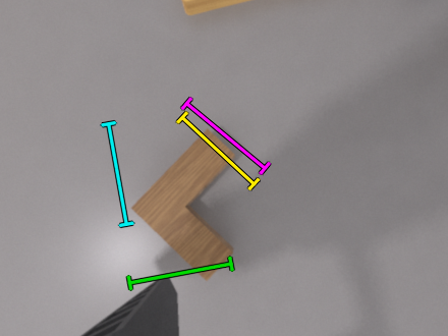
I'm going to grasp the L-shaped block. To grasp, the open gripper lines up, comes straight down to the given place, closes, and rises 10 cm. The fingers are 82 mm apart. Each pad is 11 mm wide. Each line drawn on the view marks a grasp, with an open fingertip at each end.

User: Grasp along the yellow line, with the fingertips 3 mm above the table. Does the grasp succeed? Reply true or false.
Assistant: true
